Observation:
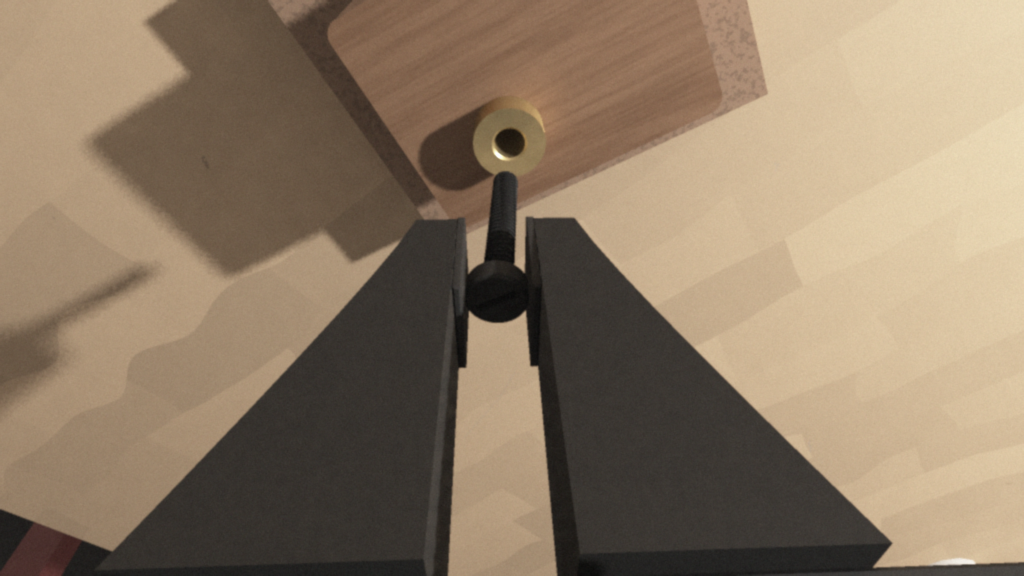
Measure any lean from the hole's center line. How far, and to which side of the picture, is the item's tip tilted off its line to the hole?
4° to the right
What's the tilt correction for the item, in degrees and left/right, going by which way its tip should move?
4° left
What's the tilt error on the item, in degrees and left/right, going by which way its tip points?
4° right
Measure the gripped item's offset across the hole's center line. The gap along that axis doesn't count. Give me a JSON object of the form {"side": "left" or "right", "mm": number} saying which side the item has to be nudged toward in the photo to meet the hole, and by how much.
{"side": "right", "mm": 1.3}
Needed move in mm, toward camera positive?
2.7 mm
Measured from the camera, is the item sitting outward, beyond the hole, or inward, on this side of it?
Outward
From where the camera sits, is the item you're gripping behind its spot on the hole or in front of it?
Behind
